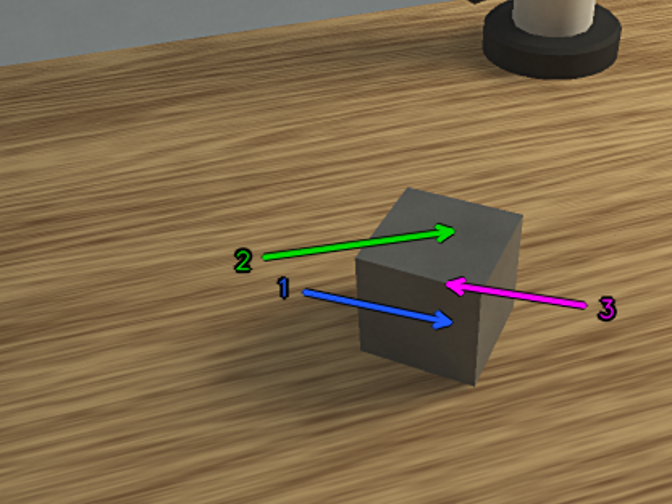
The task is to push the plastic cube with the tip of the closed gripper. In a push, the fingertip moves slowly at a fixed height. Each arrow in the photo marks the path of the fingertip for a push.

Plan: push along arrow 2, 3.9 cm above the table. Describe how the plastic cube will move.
It slides, and turns clockwise by about 30° (seen from above).
